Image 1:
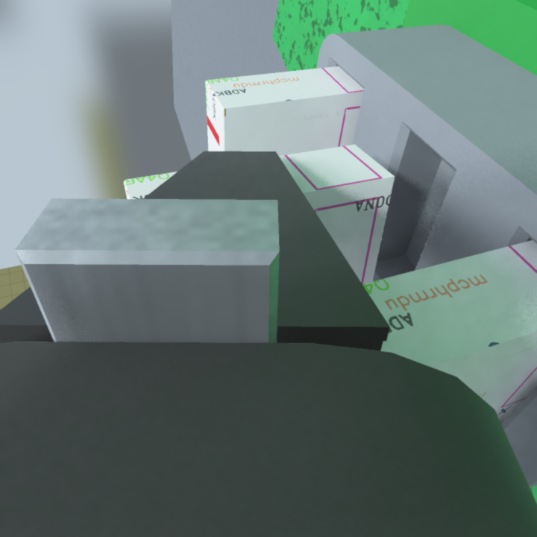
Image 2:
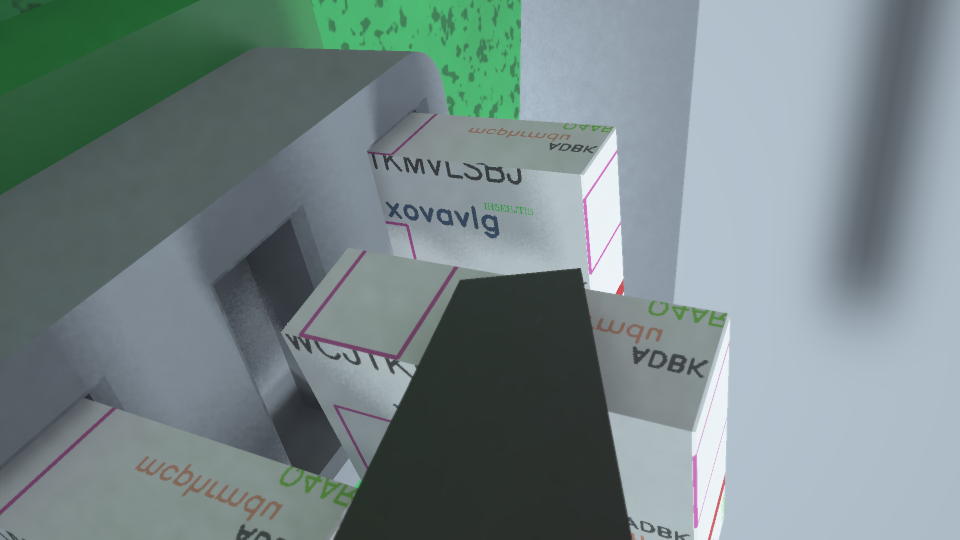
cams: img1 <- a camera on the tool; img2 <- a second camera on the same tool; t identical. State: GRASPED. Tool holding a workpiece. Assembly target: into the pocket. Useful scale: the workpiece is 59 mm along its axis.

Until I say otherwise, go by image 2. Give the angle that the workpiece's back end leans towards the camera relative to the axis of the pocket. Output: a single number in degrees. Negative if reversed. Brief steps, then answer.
Leading end at [362, 390]
50 mm back along its center line: [647, 466]
If it were straight, that would be at [647, 464]
The difference has a component of 0.4 px further from the camera
At about 1.38 px/mm, that's 0.4 / 1.38 = 0.3 mm
Its back end leans asin(0.3 / 50) = 0° that way
Answer: 0

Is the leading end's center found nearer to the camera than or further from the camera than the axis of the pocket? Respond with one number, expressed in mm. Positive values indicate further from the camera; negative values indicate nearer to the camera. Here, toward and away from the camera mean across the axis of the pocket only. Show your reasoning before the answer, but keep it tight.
Image 2: leading end at [362, 390], pocket at [306, 366]
Image 1: leading end at [360, 241], pocket at [398, 227]
Let g be the gap along the axis, d the offset away from image 2's camera, and s the offset downward in image 2
s ≈ 1.6 mm
In image 2 it looks 10.4 mm out along the axis: 0.8 g + 0.6 d = 10.4
In image 1 it looks 1.5 mm across the axis (down is positive): -0.99 d + 0.14 s = 1.5
Solving: g = 14.0 mm, d = -1.3 mm
Answer: -1.3

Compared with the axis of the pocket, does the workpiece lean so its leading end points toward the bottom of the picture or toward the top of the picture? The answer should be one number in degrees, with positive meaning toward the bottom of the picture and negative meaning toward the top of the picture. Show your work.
Leading end at [362, 390]
50 mm back along its center line: [647, 466]
If it were straight, that would be at [647, 464]
The difference has a component of 1.6 px toward the bottom of the picture
At about 7.04 px/mm, that's 1.6 / 7.04 = 0.2 mm
Its back end leans asin(0.2 / 50) = 0° that way
Answer: 0

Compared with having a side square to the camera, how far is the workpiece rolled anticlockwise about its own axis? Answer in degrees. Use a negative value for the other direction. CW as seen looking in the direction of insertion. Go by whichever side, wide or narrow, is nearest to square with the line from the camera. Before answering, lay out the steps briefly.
Across its leading end, its midline runs from [334, 433] to [388, 350]
Square to the camera, that would run from [347, 443] to [377, 338]
So it's rolled about 31° clockwise
Answer: -31

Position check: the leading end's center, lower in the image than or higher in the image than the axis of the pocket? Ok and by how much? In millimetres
Lower, 1.6 mm

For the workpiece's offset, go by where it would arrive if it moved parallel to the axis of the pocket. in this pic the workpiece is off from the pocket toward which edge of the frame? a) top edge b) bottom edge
b

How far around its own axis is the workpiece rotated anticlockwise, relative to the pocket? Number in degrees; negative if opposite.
7

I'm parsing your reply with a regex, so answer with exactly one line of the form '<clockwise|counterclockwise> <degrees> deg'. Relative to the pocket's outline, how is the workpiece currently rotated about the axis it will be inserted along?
counterclockwise 7 deg

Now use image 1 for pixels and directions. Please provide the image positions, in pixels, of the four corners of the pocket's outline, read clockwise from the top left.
[403, 131], [448, 172], [394, 307], [364, 265]

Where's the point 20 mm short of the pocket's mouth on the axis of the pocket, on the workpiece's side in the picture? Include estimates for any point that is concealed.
[337, 241]

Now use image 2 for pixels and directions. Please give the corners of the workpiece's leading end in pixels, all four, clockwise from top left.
[346, 247], [422, 431], [376, 511], [278, 332]

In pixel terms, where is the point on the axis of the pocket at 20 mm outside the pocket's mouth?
[398, 389]

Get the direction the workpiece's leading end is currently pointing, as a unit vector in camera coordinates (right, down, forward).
[-0.89, -0.15, 0.43]

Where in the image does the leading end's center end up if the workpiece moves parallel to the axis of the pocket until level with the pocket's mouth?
[299, 373]

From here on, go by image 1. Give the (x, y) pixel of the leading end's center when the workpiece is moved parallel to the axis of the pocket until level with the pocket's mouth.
[402, 231]
